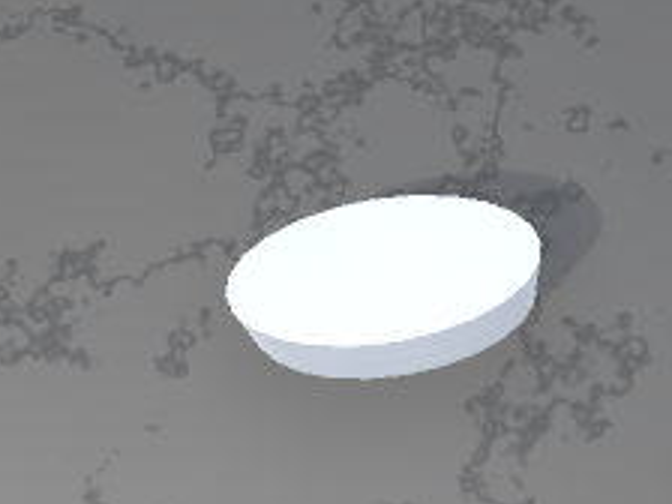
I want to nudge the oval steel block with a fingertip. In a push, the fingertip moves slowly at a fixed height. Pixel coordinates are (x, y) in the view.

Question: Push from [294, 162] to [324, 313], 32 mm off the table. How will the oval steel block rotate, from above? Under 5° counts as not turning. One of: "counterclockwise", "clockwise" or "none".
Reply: counterclockwise

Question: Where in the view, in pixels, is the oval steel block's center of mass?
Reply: [390, 290]
